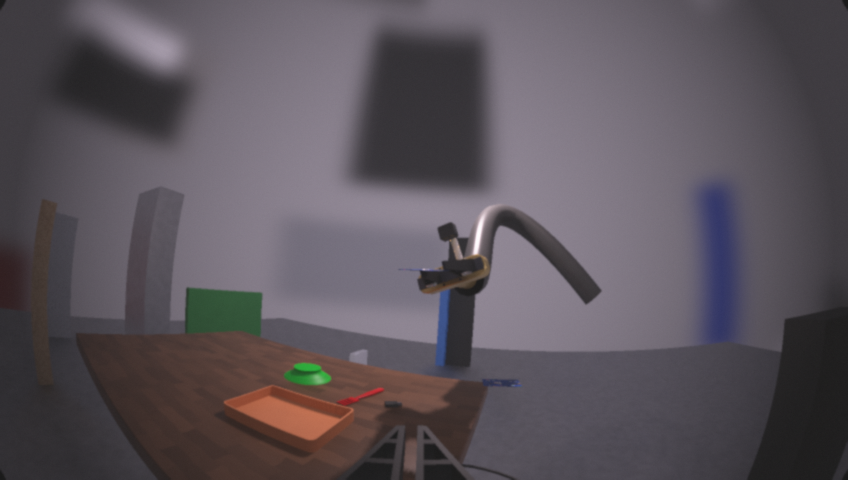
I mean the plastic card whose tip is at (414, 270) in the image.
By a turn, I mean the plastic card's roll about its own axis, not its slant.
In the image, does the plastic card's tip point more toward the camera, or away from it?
Toward
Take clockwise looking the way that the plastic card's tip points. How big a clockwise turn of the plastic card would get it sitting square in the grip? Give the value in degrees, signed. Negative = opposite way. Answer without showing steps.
20
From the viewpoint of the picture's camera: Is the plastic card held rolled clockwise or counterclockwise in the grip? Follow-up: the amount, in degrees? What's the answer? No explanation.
Clockwise, 20 degrees
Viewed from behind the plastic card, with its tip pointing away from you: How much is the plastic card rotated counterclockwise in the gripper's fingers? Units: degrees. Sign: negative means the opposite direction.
20
